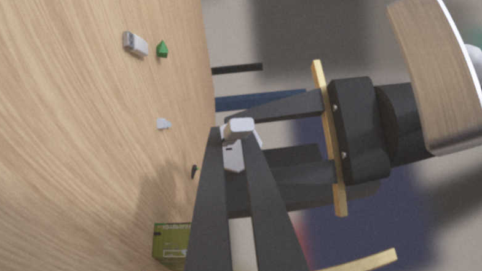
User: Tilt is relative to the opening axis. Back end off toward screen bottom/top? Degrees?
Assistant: Toward screen top, 2°
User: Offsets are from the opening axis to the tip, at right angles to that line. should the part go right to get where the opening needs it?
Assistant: yes
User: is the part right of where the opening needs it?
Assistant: no
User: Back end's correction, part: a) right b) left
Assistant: b
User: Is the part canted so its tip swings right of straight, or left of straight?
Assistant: Left
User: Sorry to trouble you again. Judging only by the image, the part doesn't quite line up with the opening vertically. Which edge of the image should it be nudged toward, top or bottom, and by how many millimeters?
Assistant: Top, 1.3 mm
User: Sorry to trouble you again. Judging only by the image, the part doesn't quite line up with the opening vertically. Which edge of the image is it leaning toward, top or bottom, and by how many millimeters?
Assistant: Bottom, 1.3 mm
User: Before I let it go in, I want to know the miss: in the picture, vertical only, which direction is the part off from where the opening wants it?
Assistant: Down
